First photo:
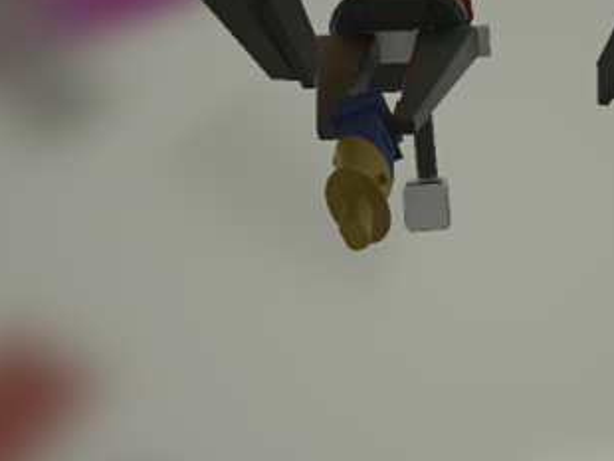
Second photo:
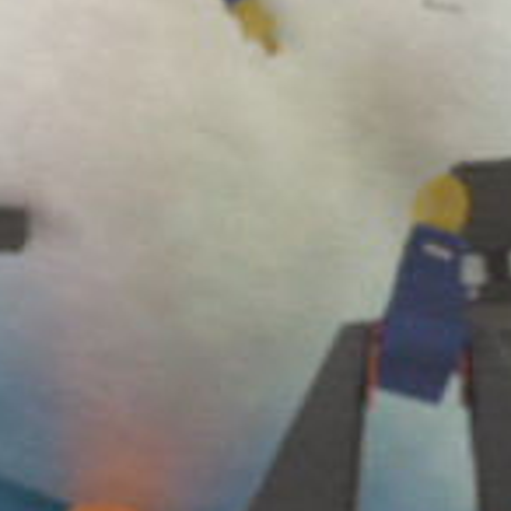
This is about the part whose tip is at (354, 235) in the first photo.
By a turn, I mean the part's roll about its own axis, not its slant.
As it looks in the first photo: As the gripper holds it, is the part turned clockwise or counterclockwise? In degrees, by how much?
16° counterclockwise

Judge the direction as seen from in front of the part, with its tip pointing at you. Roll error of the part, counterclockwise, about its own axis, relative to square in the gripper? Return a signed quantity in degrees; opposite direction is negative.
16

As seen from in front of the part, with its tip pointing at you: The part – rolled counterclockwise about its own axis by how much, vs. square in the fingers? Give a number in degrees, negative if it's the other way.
16
